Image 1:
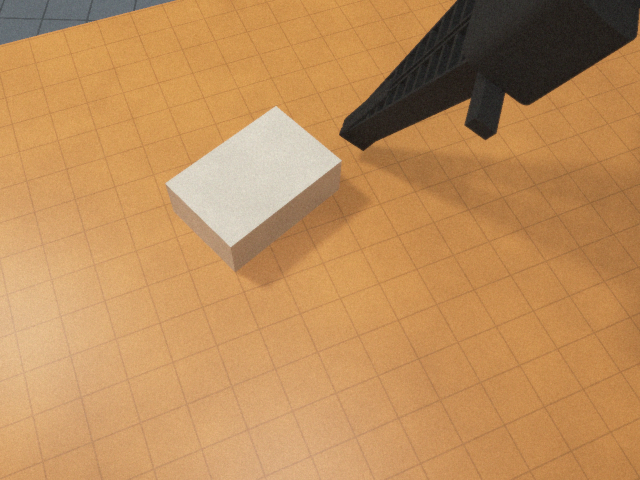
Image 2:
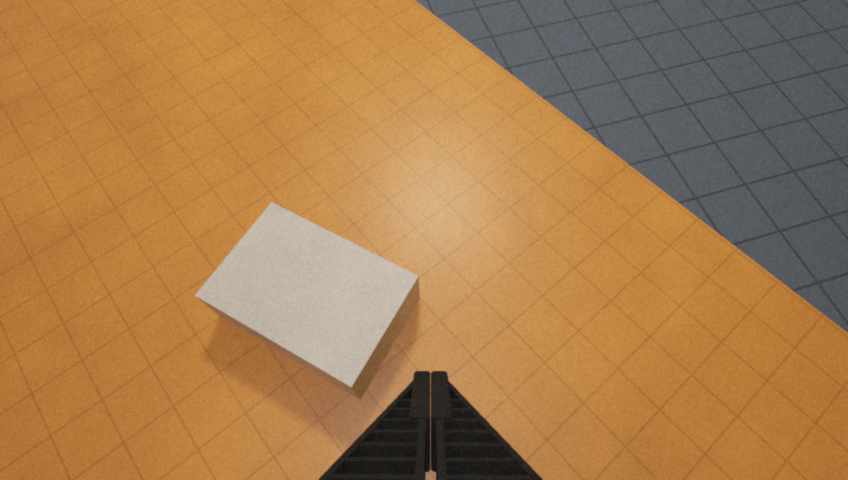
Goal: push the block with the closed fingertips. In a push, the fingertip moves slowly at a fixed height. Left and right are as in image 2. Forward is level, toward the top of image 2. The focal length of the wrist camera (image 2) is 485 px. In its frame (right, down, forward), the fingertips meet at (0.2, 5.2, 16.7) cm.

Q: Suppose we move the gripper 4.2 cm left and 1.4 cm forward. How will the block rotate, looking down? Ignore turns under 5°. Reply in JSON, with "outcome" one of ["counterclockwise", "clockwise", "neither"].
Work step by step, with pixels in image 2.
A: The push goes from (430, 392) to (313, 352).
In image 2, it goes mostly left.
The center of mass is at (314, 297).
The push's line passes below the center of mass.
Pushing left, below the center of mass, turns it clockwise.
Answer: {"outcome": "clockwise"}
